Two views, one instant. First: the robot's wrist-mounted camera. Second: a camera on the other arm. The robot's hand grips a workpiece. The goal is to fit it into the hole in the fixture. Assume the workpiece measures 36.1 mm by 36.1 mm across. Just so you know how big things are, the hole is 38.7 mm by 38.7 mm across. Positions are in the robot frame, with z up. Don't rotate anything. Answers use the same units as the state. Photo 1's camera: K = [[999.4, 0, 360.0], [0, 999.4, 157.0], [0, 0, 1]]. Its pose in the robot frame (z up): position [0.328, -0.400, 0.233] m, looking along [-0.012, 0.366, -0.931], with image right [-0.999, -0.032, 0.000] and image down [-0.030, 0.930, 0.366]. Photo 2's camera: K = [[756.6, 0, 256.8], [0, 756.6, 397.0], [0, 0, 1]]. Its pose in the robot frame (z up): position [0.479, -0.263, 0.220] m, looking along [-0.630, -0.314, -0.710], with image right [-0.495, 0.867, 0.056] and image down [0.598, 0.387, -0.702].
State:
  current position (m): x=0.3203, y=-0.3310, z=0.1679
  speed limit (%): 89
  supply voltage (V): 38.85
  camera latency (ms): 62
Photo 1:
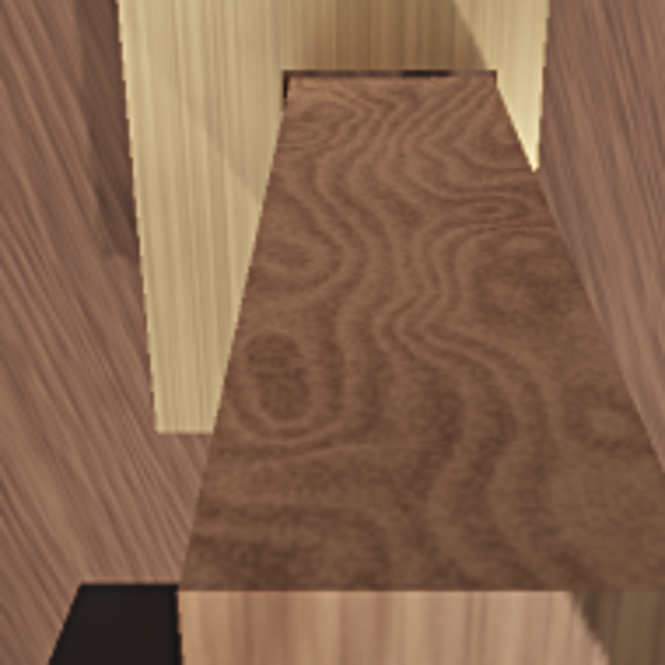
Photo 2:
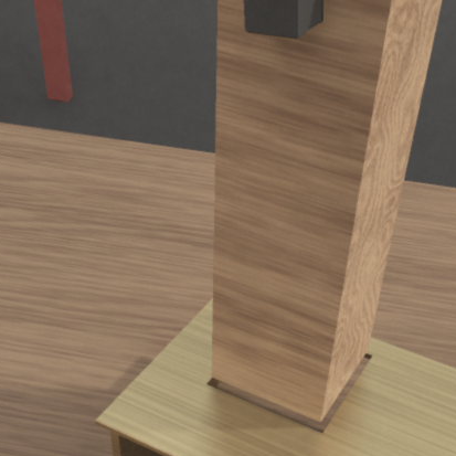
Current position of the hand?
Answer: x=0.3203, y=-0.3310, z=0.1679
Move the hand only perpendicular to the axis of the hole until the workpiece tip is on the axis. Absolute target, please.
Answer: x=0.3207, y=-0.3306, z=0.1679
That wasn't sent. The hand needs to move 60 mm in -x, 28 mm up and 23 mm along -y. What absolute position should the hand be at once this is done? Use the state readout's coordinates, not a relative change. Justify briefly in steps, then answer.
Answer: Now at x=0.3203, y=-0.3310, z=0.1679
Move by x=-0.0600, y=-0.0230, z=0.0280
x: 0.3203 - 0.0600 = 0.2603
y: -0.3310 - 0.0230 = -0.3540
z: 0.1679 + 0.0280 = 0.1959
=> x=0.2603, y=-0.3540, z=0.1959
